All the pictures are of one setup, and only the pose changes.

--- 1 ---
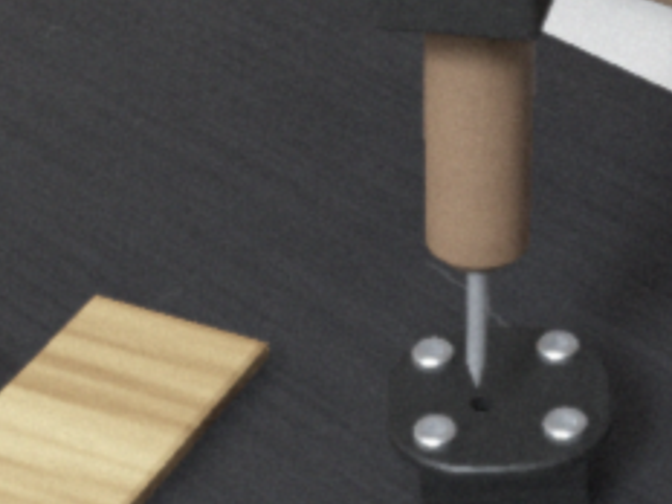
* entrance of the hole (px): (482, 404)

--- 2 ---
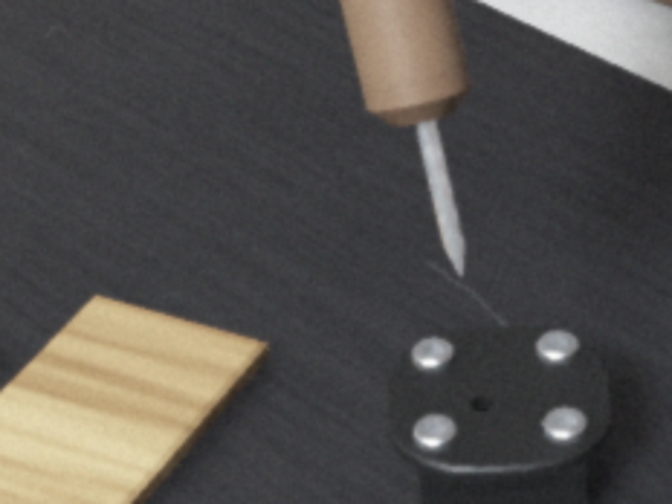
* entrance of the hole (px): (482, 404)

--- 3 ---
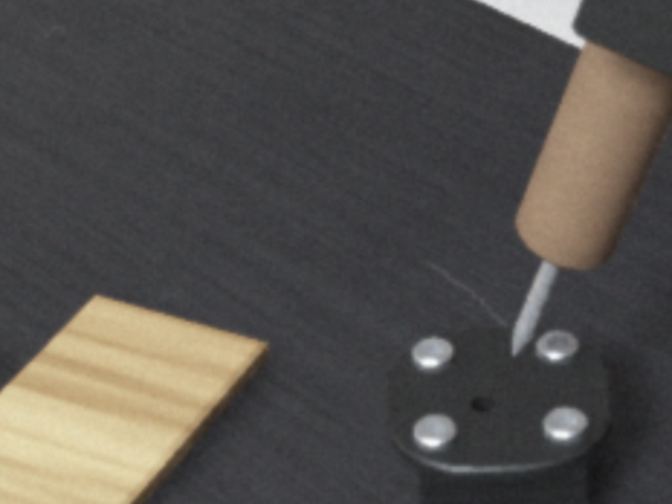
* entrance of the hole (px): (482, 404)

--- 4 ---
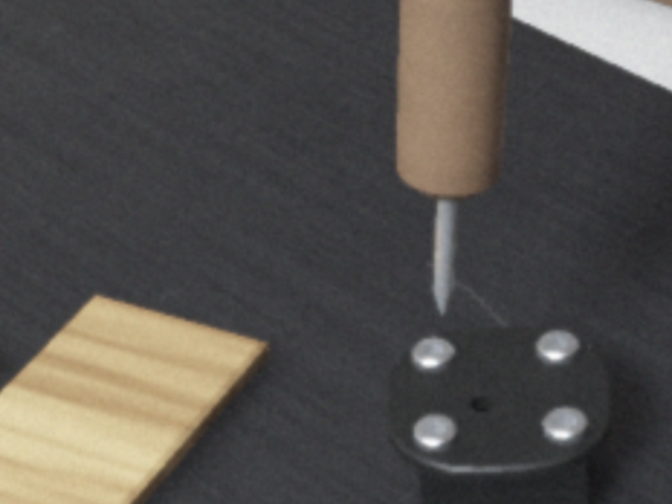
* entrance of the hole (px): (482, 404)

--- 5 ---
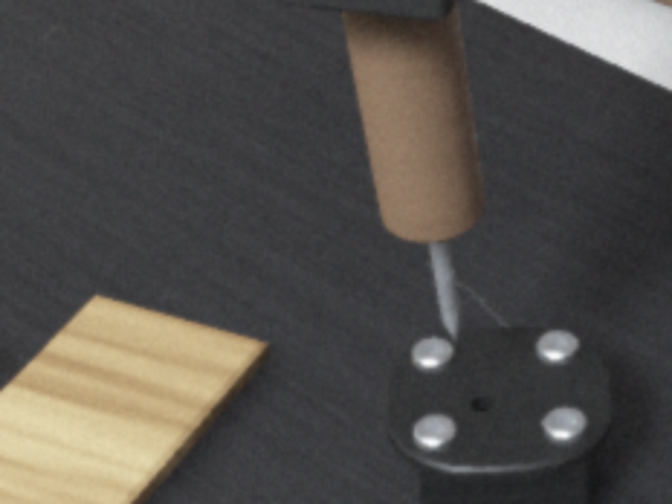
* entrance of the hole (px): (482, 404)

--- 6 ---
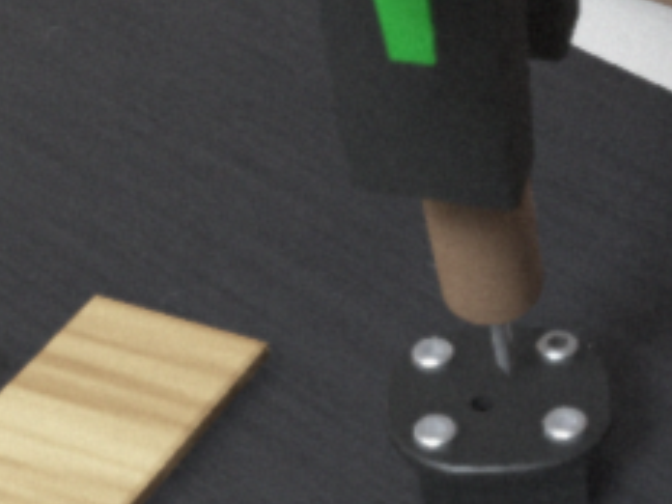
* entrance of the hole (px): (482, 404)

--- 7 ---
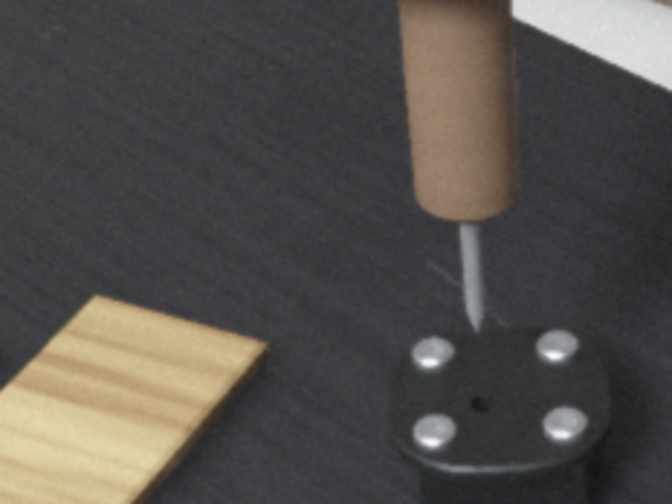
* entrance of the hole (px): (482, 404)
